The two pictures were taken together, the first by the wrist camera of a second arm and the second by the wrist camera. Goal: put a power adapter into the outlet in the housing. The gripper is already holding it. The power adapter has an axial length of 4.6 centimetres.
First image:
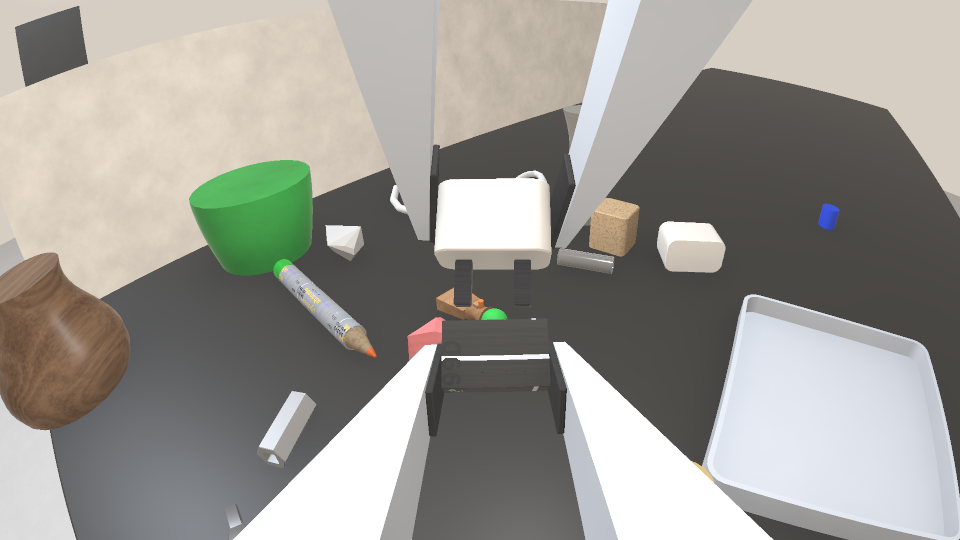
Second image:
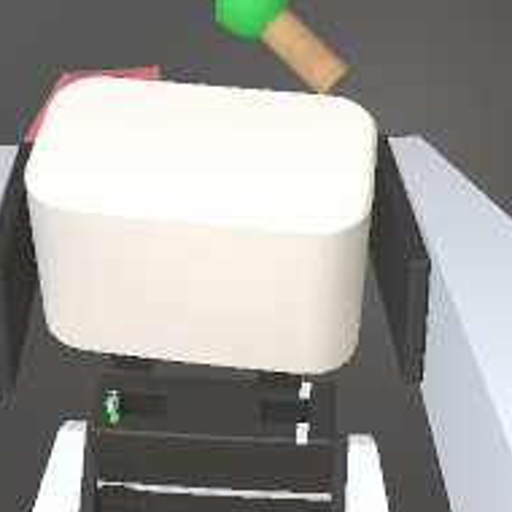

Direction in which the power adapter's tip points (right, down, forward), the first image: [-0.03, 0.96, -0.28]
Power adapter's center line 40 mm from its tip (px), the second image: (204, 181)
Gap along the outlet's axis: 6.9 mm

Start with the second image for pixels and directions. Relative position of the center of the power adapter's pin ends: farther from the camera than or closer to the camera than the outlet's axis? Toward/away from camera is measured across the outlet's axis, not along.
Farther
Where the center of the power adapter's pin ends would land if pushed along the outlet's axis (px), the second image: (210, 401)

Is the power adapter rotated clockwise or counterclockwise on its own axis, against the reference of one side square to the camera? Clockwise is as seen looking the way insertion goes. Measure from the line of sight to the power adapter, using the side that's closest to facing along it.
Clockwise

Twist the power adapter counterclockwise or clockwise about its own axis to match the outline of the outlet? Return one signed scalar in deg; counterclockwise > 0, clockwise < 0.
3

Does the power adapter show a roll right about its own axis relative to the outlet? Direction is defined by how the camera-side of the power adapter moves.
No

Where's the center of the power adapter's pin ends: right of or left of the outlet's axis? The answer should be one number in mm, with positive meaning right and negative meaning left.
-0.5

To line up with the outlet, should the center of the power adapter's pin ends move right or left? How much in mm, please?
Right, 0.5 mm
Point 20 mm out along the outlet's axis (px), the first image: (493, 272)
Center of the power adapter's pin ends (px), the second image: (208, 371)
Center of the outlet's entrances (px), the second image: (214, 406)
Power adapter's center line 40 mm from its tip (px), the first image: (494, 206)
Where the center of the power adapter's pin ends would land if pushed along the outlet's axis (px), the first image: (492, 324)
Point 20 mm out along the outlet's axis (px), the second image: (208, 314)
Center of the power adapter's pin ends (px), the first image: (492, 306)

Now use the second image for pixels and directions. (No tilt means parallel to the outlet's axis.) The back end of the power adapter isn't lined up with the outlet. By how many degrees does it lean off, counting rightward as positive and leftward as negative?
+2°

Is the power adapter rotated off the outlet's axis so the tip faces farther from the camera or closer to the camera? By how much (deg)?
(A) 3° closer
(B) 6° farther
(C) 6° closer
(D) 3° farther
B

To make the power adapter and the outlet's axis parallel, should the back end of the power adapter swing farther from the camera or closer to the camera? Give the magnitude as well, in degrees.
Farther, 6°
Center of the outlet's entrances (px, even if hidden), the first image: (494, 323)

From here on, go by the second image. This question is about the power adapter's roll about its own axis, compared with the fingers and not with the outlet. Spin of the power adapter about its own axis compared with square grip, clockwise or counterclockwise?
Clockwise
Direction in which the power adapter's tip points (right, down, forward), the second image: [0.02, 0.82, 0.57]

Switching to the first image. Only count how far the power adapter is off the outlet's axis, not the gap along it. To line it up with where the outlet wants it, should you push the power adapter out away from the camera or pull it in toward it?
Pull in
